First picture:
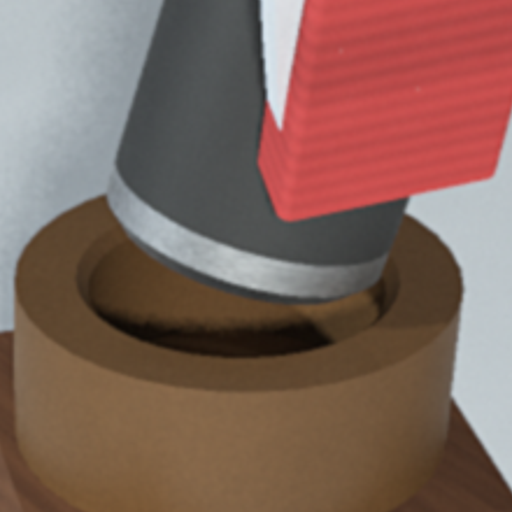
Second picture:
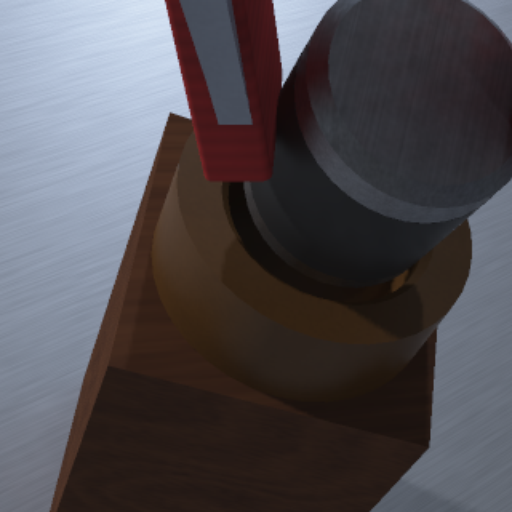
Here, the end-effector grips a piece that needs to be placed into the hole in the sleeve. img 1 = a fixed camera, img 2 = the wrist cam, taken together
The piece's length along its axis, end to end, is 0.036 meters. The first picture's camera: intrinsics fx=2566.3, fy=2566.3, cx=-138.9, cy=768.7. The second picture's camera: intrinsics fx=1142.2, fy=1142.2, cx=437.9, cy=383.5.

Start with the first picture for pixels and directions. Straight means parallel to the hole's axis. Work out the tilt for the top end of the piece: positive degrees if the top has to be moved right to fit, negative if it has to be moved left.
-15.0°
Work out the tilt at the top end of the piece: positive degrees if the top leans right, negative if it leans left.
+15.0°
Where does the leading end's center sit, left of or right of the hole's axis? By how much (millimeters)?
0.0 mm
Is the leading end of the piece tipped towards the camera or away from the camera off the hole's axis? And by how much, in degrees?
Towards, 5.2°
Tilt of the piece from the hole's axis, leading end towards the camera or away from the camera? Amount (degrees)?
Towards, 5.2°
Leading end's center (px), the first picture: (238, 244)
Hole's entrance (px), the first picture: (236, 275)
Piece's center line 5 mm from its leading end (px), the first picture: (253, 199)
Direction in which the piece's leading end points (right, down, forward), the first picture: [-0.22, 0.78, 0.58]
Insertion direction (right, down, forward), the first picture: [0.04, 0.77, 0.64]
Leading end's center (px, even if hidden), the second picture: (339, 195)
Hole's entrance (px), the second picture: (331, 209)
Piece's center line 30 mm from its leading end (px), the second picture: (413, 105)
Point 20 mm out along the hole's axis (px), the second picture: (380, 121)
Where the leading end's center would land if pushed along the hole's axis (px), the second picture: (331, 209)
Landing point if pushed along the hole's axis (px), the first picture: (236, 275)
